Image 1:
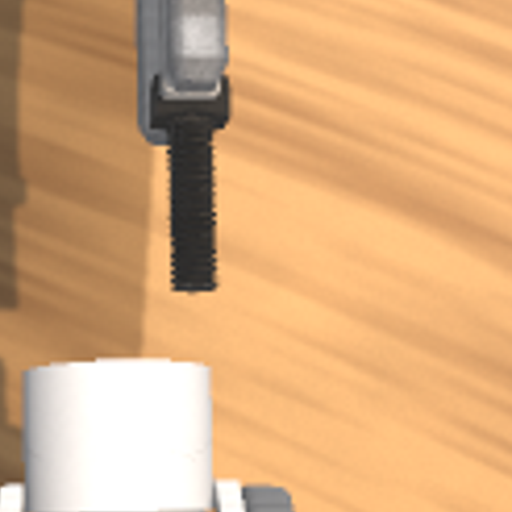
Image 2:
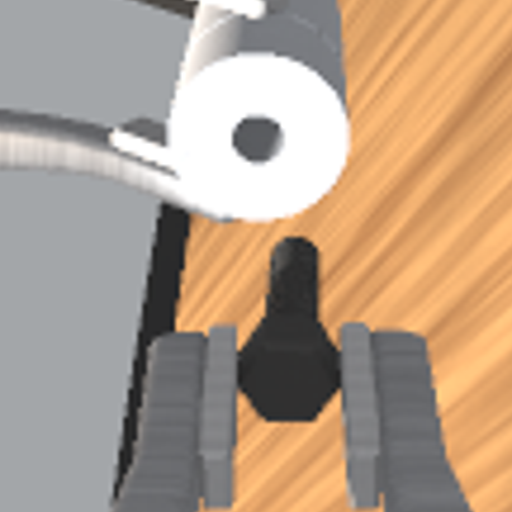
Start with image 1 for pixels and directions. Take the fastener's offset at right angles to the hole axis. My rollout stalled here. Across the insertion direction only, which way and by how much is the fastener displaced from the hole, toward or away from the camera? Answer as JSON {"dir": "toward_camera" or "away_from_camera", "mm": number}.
{"dir": "away_from_camera", "mm": 5.2}
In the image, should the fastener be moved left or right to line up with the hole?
Left
